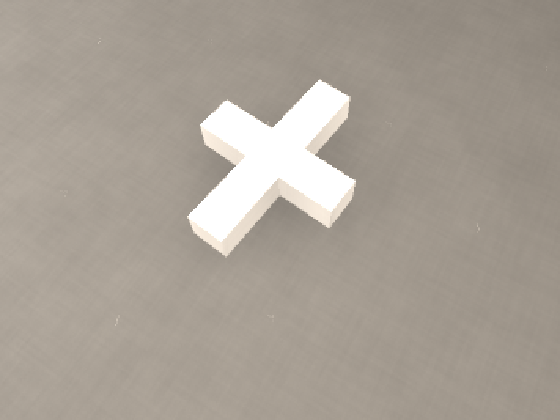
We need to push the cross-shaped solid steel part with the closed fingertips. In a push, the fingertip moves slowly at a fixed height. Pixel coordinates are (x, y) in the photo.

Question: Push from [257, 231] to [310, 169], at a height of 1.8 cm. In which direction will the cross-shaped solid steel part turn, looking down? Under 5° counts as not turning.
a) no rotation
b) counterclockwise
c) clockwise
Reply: b
